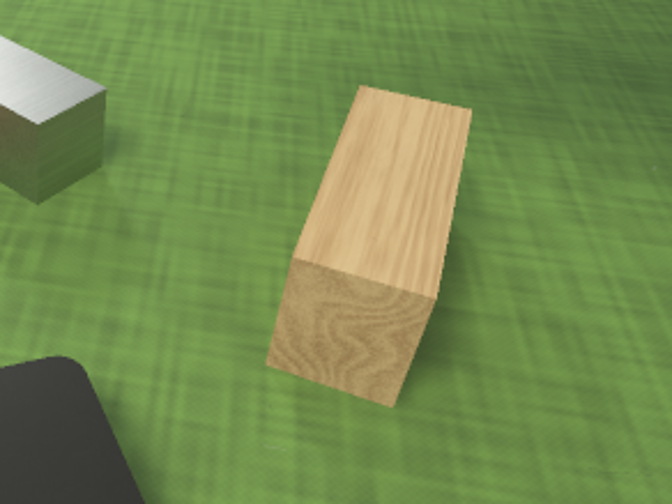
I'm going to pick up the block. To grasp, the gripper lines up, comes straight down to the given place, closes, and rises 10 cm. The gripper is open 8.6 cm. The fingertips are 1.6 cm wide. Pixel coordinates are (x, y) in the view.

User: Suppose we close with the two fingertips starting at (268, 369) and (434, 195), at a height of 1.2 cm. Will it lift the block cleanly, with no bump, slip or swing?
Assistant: No.
